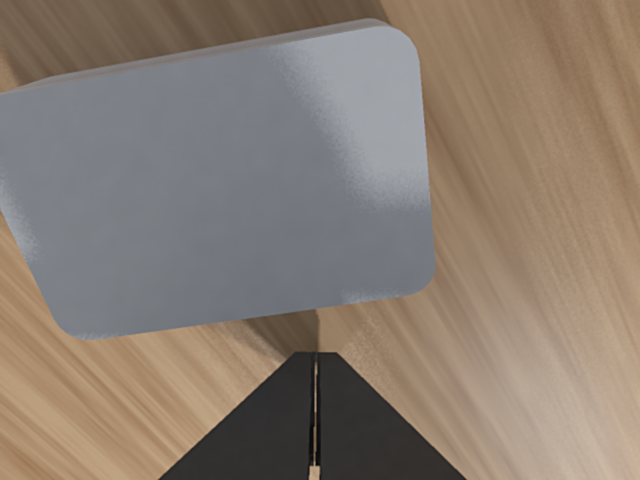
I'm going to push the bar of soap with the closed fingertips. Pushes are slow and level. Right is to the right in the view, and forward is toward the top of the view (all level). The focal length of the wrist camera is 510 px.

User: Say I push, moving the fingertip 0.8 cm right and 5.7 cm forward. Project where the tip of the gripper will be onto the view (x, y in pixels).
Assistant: (352, 165)

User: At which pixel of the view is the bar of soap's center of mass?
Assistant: (225, 184)

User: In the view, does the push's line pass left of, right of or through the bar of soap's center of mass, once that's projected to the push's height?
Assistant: Right of it

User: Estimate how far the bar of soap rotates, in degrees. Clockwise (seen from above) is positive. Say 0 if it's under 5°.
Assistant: -37
